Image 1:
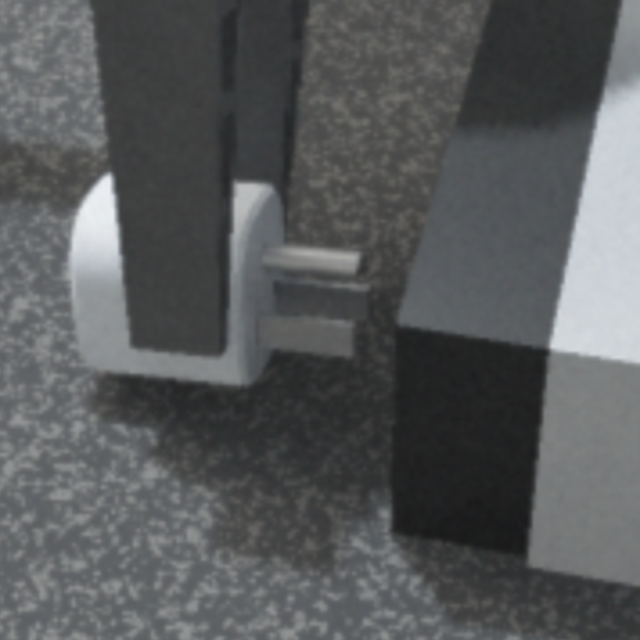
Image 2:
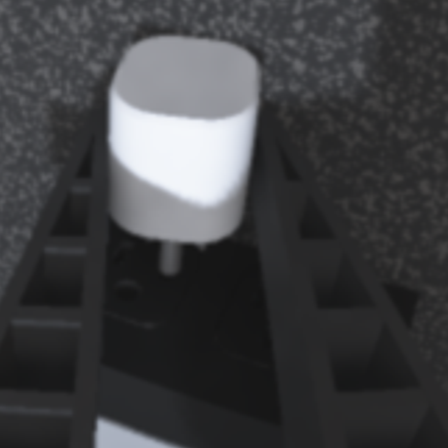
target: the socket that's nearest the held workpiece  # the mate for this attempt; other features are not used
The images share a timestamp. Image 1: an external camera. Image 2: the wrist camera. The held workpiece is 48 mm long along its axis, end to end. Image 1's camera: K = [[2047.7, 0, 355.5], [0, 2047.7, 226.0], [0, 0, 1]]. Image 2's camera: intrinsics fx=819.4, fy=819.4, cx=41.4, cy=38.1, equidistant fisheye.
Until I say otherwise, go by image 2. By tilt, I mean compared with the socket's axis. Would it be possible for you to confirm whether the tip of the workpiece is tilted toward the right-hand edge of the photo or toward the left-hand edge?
It is tilted toward the left-hand edge.

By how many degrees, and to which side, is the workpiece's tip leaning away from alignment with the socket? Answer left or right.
2 degrees, left

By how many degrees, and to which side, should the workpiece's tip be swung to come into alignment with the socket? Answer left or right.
2 degrees, right

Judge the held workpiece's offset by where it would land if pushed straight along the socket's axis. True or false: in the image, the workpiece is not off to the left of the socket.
True

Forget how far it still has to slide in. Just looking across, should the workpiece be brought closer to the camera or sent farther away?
farther away

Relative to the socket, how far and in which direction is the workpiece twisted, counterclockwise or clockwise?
It's twisted 13° counterclockwise.

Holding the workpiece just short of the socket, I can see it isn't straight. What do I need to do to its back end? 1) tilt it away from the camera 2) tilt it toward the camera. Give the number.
2
